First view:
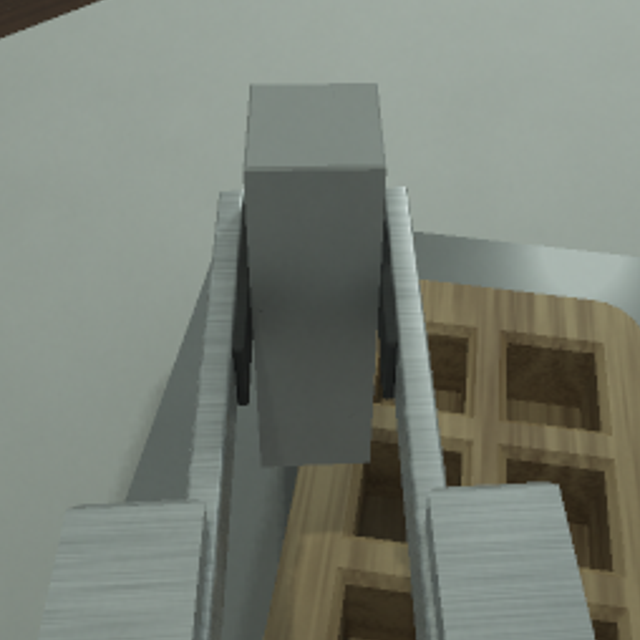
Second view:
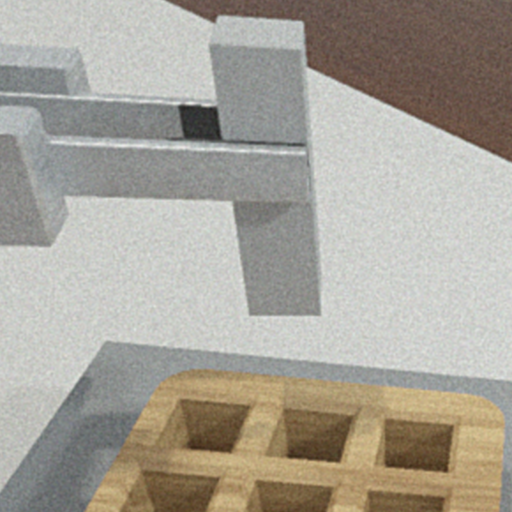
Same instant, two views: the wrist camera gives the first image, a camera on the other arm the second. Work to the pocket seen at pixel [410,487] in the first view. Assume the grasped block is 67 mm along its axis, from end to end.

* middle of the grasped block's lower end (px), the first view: (315, 417)
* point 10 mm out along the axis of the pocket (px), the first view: (413, 458)
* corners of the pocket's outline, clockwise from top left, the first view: (366, 434), (463, 447), (458, 545), (352, 530)
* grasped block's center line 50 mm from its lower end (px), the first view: (314, 213)
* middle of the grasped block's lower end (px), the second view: (287, 297)
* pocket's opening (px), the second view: (310, 429)
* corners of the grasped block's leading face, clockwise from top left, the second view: (254, 279), (322, 280), (321, 316), (249, 316)
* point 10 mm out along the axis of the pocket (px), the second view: (307, 402)
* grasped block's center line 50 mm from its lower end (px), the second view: (266, 111)
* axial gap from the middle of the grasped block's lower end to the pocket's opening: 31.1 mm
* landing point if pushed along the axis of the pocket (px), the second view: (296, 387)
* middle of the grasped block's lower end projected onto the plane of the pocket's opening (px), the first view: (315, 512)

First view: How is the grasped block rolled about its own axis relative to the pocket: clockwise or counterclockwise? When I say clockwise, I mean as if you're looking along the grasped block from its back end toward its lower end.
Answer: counterclockwise

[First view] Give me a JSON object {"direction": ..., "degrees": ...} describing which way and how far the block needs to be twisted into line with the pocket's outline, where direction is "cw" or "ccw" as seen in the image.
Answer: {"direction": "cw", "degrees": 11}

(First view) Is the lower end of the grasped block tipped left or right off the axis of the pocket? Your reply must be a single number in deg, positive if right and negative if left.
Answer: 0

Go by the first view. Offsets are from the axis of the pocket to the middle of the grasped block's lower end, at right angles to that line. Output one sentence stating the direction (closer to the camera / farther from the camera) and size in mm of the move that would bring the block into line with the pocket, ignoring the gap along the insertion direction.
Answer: Move it 6.3 mm farther from the camera.

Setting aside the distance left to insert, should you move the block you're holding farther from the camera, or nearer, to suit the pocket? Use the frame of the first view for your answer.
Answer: Farther

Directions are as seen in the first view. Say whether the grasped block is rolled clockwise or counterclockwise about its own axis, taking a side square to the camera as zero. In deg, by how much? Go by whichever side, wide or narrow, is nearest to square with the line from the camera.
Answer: 0°

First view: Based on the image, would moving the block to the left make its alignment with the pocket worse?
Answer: Yes

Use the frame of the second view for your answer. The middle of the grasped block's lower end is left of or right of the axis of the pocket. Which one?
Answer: left

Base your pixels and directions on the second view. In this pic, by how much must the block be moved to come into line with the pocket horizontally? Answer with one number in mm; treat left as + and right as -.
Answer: -2.5 mm
